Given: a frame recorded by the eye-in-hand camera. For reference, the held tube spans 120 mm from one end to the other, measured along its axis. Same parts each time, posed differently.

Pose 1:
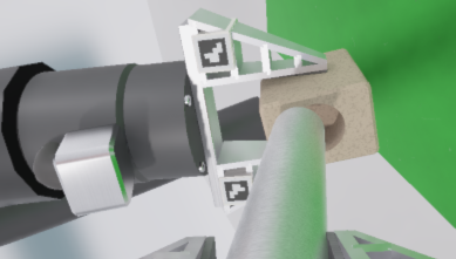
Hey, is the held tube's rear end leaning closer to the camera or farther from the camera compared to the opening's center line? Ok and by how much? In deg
Closer, 9°
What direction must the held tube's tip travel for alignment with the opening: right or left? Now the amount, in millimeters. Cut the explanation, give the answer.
Right, 8.0 mm
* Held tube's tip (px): x=298, y=132
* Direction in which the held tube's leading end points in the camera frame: [0.14, -0.34, 0.93]

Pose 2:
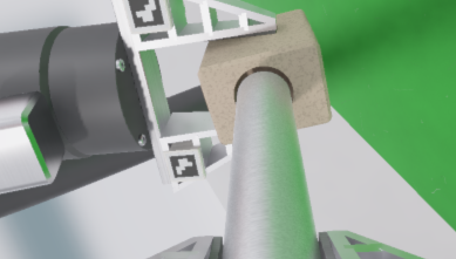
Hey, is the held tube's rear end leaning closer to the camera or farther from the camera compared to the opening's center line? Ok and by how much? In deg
0°
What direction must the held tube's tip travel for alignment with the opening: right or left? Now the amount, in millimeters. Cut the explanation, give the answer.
0.0 mm
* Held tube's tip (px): x=263, y=96
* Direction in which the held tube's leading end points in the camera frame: [0.00, -0.50, 0.87]

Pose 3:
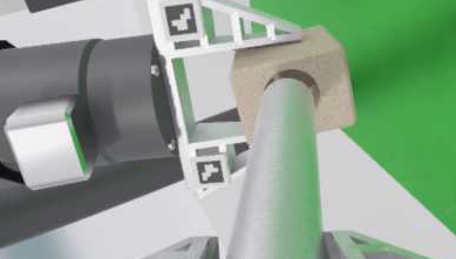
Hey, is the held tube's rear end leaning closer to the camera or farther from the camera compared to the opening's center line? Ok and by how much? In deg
Farther, 2°
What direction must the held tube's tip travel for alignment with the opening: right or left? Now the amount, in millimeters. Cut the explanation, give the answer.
Right, 2.0 mm
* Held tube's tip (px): x=287, y=103
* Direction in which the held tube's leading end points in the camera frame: [0.10, -0.46, 0.88]

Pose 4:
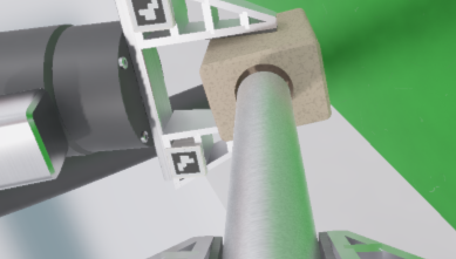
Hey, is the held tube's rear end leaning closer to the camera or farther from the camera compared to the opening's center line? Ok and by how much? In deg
0°
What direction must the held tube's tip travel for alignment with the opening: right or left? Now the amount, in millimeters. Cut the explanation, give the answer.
Right, 0.3 mm
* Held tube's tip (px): x=263, y=96
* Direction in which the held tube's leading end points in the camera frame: [0.00, -0.50, 0.87]

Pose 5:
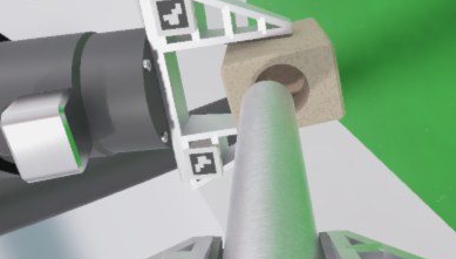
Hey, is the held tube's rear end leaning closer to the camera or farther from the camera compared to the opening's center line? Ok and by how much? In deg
Farther, 1°
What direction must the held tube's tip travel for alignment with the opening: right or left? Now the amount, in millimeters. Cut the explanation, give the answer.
Right, 6.1 mm
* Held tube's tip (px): x=267, y=106
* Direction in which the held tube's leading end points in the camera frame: [0.02, -0.46, 0.89]

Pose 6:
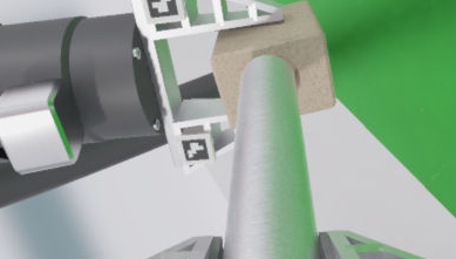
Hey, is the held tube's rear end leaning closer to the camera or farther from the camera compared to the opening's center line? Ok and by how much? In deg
Farther, 3°
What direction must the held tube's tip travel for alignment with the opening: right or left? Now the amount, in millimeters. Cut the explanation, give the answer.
Right, 1.5 mm
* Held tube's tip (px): x=267, y=80
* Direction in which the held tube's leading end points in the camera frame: [0.02, -0.56, 0.83]
